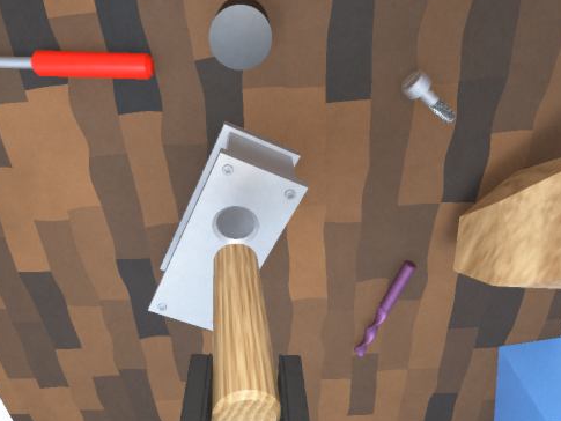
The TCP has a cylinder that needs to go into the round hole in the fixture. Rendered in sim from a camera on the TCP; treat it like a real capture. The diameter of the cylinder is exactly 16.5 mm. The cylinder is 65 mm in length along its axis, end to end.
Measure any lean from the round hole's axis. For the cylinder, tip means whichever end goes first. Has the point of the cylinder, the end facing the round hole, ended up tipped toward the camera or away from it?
Away from it
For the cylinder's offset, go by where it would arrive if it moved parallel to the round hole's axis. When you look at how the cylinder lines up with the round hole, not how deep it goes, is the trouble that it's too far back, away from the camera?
No
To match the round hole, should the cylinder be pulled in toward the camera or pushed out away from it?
Pushed out
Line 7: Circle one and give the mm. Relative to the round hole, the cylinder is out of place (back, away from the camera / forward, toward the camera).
Forward, toward the camera, 2.7 mm
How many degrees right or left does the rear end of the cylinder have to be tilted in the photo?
4° left.
